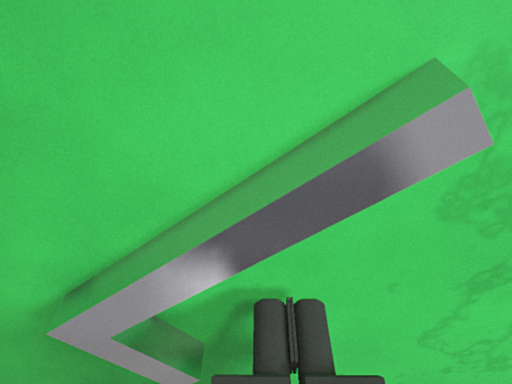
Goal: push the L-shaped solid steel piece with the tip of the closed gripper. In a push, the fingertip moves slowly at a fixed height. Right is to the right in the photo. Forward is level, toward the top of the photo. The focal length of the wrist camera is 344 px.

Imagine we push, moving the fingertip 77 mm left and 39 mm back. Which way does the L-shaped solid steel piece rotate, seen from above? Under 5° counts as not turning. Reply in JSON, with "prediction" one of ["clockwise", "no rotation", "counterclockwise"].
{"prediction": "clockwise"}
